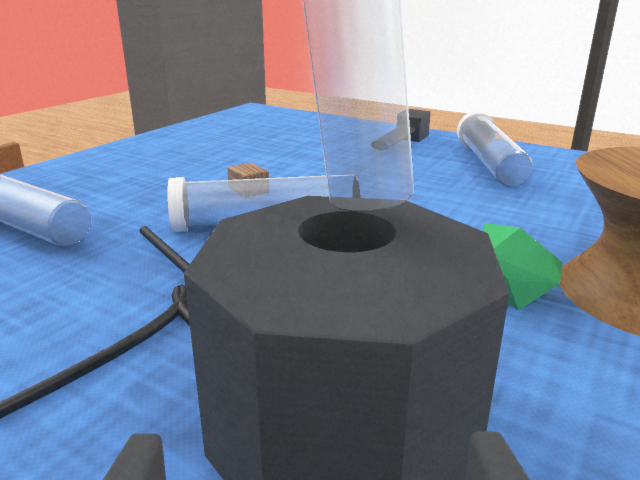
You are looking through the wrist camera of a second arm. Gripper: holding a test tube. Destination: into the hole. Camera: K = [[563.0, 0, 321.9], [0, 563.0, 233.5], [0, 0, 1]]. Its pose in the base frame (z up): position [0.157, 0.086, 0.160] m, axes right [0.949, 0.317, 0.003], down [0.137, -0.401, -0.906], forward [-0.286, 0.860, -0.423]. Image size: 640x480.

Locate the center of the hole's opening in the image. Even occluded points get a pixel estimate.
(347, 230)
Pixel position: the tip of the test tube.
(371, 197)
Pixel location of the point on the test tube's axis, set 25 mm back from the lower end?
(362, 109)
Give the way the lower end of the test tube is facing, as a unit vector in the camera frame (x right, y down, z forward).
[0.13, 0.90, 0.41]
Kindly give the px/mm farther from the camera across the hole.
1.5
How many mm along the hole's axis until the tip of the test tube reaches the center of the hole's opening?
8.4 mm
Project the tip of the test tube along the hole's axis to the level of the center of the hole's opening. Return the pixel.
(370, 224)
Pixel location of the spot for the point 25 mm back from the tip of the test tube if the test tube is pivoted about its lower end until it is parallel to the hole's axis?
(375, 109)
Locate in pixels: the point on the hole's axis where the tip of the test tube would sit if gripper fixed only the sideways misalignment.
(347, 202)
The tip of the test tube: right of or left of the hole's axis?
right
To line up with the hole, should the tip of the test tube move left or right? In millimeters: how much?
6.7 mm left
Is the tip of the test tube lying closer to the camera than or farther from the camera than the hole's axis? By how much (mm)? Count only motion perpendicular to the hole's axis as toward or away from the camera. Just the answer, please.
4.7 mm farther
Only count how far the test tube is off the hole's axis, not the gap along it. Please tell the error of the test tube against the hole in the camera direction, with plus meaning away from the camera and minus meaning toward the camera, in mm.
+4.7 mm
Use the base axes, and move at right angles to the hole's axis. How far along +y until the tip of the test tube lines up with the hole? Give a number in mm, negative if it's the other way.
-6.3
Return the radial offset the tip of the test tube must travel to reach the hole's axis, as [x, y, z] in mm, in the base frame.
[-5.3, -6.3, 0.0]
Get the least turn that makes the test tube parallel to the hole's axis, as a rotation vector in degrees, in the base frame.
[-2, 8, 0]
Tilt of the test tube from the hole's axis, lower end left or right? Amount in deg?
8° right
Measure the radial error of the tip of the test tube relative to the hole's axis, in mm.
8.2
